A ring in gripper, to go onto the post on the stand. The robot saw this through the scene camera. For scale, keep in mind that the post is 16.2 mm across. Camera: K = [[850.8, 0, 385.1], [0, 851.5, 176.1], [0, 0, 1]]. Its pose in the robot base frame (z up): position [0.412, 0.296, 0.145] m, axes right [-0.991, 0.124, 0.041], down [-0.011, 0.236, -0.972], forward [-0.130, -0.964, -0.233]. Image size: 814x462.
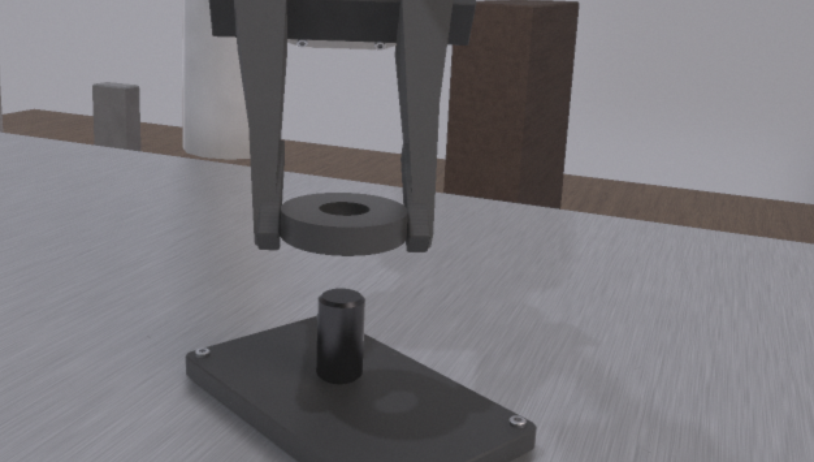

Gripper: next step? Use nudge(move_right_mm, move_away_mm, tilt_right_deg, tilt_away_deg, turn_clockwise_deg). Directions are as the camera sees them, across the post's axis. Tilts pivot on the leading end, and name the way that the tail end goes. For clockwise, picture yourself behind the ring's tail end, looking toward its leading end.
nudge(0.0, -0.2, 0, 0, 0)

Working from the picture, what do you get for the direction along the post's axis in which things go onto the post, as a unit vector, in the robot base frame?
[0.00, 0.00, -1.00]

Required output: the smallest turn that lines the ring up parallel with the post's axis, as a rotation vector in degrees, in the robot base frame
[0, 0, 0]

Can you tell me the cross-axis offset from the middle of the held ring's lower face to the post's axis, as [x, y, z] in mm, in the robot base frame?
[0.0, 0.2, 0.0]
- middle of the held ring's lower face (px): (343, 235)
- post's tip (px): (341, 295)
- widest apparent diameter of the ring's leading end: 126 px
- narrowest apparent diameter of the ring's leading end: 38 px
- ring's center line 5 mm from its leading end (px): (344, 221)
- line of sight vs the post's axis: 68°
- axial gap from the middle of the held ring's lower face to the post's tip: 21.3 mm
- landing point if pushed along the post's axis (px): (341, 295)
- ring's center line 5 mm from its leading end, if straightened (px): (344, 221)
